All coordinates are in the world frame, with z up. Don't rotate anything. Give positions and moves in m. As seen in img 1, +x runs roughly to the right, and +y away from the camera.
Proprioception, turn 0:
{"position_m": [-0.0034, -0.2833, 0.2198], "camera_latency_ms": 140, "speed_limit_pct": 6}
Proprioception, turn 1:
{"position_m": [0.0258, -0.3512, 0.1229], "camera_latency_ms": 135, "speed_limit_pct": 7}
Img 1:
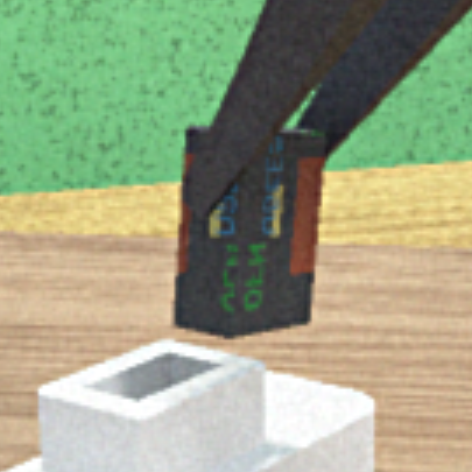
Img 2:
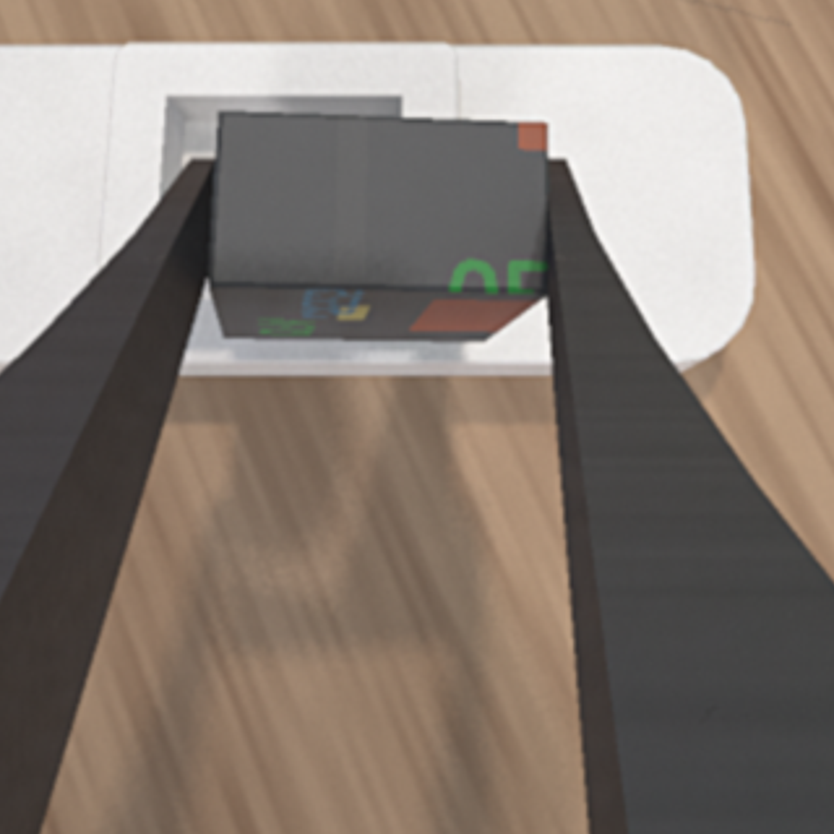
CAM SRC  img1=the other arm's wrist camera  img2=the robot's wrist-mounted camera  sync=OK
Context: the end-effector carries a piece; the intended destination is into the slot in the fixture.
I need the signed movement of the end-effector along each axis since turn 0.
[0.0292, -0.0679, -0.0969]
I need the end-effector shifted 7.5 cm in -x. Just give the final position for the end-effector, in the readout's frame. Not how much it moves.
[-0.0492, -0.3512, 0.1229]
